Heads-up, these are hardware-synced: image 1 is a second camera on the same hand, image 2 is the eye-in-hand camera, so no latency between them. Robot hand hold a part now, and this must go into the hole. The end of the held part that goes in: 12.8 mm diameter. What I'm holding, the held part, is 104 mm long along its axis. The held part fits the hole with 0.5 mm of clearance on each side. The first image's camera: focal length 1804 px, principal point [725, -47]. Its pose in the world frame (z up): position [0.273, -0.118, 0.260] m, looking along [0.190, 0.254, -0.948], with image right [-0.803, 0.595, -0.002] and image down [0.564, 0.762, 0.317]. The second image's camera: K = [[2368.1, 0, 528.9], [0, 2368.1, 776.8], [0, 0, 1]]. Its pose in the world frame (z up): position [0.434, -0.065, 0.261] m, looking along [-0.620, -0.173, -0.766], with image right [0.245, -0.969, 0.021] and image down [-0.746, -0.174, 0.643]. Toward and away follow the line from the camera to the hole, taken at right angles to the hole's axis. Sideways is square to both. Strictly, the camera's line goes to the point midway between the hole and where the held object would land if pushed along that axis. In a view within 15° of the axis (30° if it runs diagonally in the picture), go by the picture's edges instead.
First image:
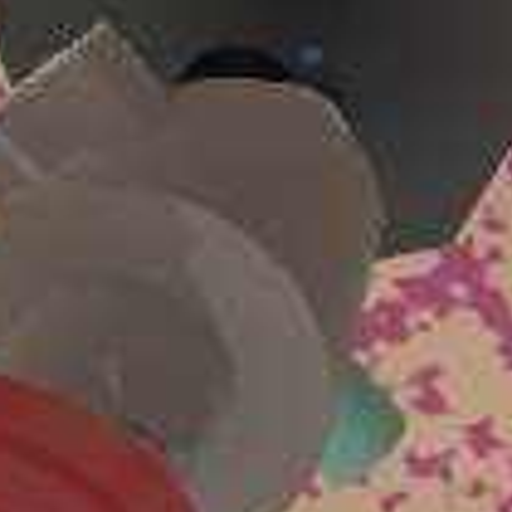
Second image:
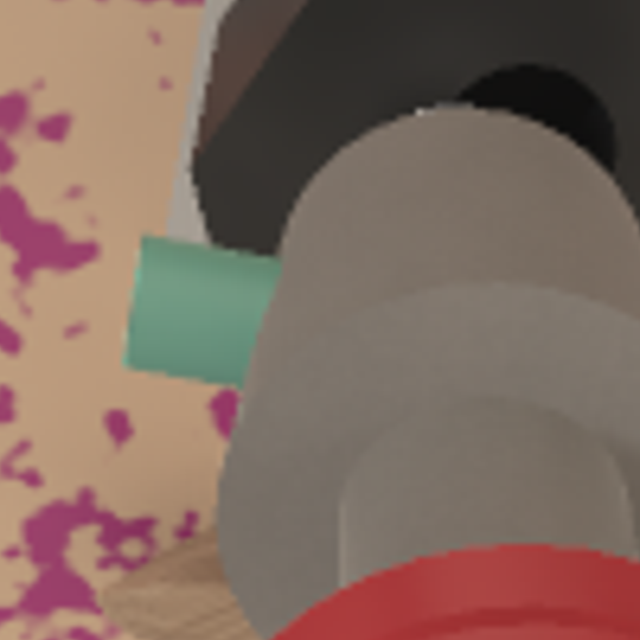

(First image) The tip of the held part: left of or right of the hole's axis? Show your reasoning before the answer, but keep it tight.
Leading end at [290, 140], hole at [240, 108]
Gap along the axis ≈ 2.1 mm
Pushed straight in, it lands at [295, 131]
Its miss has a component of 59.3 px right
Scale that way ≈ 9.87 px/mm
Offset = 59.3 / 9.87 = 6.0 mm
Answer: right
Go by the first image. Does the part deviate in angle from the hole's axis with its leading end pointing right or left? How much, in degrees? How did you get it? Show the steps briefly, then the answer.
Leading end at [290, 140]
50 mm back along its center line: [110, 398]
If it were straight, that would be at [138, 414]
The difference has a component of 31.9 px left
At about 13.42 px/mm, that's 31.9 / 13.42 = 2.4 mm
Its tail end leans asin(2.4 / 50) = 3° that way, so its leading end points right
Answer: right, 3 deg
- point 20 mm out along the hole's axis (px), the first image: [184, 194]
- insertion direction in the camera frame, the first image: [0.00, -0.32, 0.95]
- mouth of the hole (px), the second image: [527, 150]
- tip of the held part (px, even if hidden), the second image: [451, 180]
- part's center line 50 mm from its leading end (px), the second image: [486, 548]
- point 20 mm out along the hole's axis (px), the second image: [533, 275]
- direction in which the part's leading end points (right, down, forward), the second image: [-0.07, -0.64, 0.77]
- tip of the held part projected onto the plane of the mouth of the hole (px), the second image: [451, 168]
